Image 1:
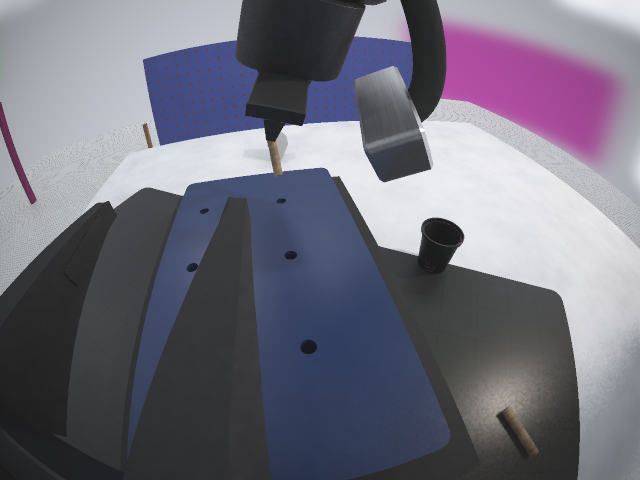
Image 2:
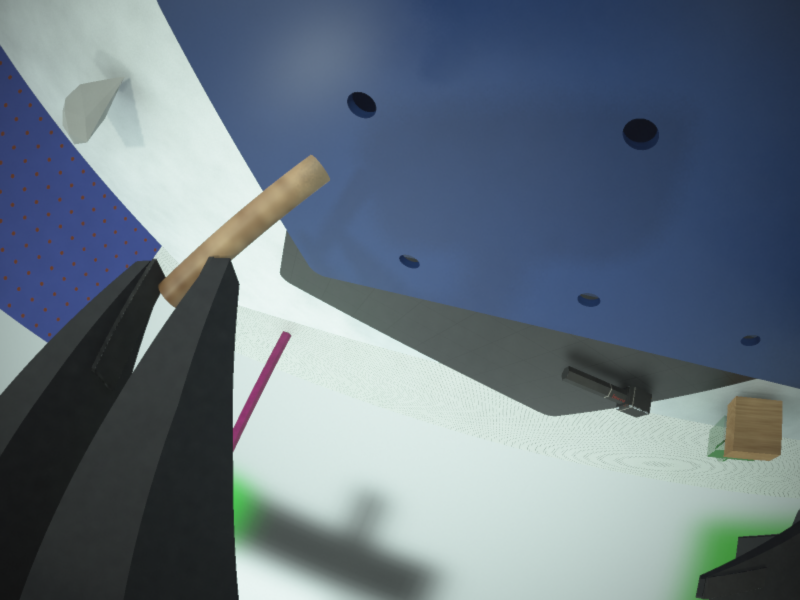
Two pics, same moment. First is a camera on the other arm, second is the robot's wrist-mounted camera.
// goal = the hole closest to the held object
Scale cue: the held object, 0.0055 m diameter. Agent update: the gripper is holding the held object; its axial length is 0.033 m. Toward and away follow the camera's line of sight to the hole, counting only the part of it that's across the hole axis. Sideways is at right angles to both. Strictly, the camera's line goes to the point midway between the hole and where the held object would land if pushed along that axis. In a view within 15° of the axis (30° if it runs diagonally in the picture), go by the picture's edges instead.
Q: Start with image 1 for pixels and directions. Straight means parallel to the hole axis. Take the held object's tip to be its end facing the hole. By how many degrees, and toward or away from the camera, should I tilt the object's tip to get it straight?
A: 31 degrees, away from the camera.
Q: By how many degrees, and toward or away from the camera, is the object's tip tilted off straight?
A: 31 degrees, toward the camera.
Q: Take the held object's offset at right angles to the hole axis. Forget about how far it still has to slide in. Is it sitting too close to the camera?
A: Yes
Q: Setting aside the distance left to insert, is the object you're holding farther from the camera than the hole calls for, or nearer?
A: Nearer
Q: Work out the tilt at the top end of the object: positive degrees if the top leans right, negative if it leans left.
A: -6°
